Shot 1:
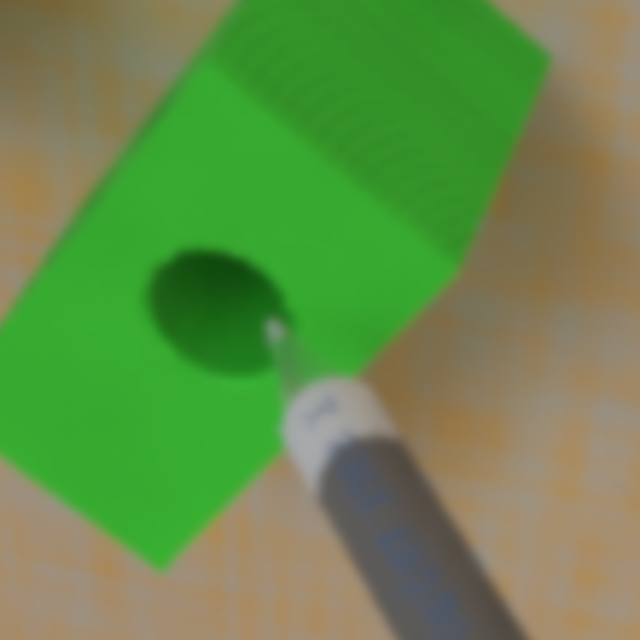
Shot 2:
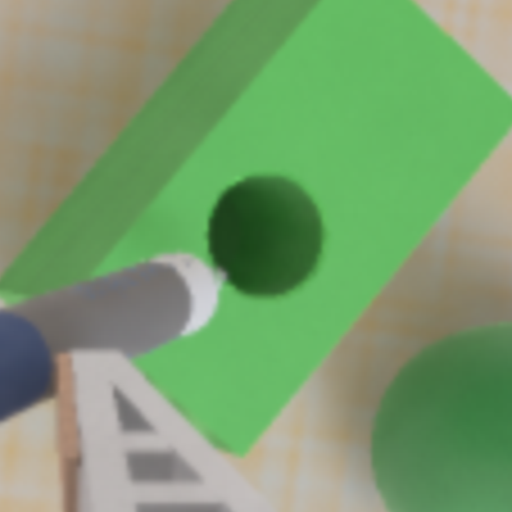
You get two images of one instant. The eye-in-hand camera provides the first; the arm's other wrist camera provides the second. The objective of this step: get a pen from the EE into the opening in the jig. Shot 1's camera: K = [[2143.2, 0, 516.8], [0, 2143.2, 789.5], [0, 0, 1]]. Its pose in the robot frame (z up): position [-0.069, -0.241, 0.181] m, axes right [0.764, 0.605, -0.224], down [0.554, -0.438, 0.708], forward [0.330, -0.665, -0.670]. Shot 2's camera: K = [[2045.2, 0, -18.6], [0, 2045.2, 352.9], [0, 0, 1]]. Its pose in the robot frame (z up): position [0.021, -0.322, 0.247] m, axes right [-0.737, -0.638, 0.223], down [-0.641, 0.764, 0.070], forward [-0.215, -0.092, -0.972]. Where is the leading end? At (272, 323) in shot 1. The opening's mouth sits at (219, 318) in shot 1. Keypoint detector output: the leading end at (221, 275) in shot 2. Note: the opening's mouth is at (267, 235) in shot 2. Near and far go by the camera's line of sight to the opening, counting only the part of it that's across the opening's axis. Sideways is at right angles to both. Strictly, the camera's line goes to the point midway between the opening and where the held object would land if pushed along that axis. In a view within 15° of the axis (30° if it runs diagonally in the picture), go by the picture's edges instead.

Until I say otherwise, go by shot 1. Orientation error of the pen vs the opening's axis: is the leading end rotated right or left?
left

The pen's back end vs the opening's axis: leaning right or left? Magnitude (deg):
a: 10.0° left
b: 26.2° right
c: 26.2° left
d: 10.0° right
b

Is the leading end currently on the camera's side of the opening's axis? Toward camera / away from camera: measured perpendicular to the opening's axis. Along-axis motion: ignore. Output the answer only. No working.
yes

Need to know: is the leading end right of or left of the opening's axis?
right

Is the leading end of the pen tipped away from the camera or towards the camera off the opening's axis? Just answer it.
away

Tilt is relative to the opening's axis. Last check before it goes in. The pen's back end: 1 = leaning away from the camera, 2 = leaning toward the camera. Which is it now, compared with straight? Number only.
2
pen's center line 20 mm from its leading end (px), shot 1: (336, 430)
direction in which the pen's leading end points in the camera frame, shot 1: [-0.35, -0.61, 0.71]
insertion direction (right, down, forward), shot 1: [0.22, -0.71, 0.67]
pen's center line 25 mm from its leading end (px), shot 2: (161, 299)
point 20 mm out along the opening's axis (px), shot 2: (332, 237)
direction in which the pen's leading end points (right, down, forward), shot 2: [0.36, -0.14, 0.92]
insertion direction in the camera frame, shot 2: [-0.22, -0.07, 0.97]
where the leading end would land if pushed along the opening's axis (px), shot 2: (203, 273)
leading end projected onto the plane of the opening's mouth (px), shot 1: (292, 285)
